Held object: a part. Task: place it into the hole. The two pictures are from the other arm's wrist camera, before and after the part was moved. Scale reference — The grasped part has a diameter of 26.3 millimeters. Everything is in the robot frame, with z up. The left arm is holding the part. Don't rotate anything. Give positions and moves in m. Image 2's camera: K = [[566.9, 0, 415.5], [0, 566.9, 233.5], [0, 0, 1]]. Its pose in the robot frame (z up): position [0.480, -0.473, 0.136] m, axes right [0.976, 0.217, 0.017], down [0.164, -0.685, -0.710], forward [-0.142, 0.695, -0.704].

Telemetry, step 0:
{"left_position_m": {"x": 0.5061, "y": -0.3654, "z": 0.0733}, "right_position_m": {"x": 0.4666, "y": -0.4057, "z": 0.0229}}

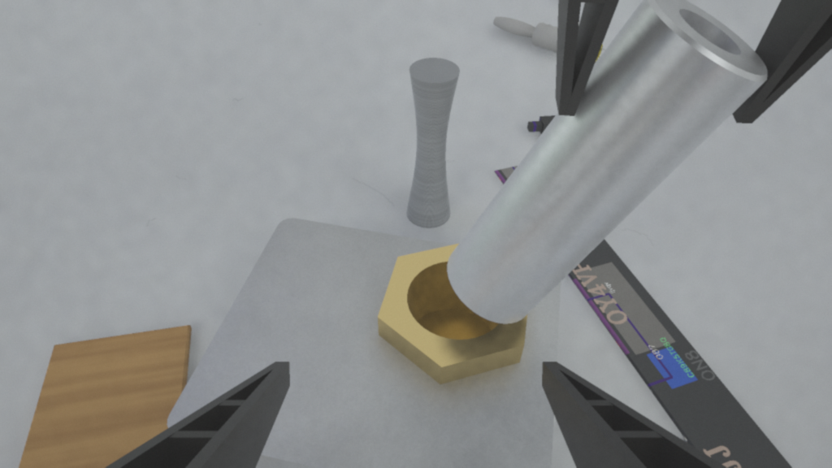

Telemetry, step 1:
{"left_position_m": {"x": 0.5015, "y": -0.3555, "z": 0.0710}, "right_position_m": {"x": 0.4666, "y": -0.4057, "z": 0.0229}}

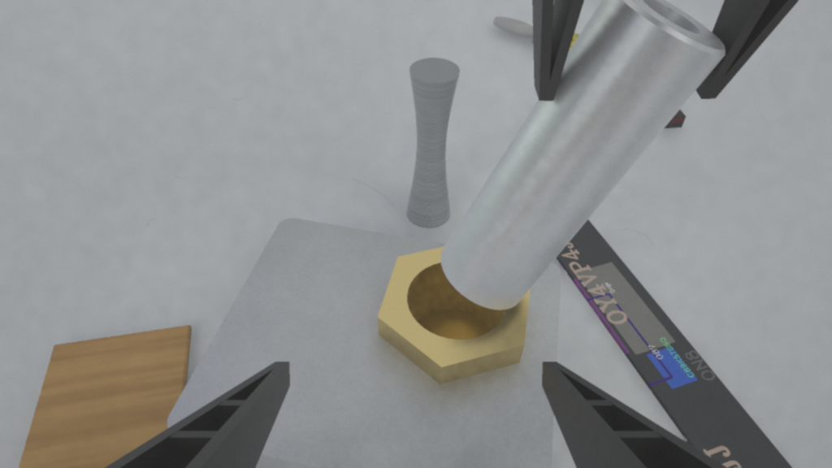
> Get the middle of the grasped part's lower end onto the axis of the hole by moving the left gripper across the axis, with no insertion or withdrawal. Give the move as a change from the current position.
{"x": -0.0061, "y": -0.0050, "z": 0.0000}
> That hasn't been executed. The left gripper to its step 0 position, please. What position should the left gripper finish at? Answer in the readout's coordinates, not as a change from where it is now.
{"x": 0.5061, "y": -0.3654, "z": 0.0733}
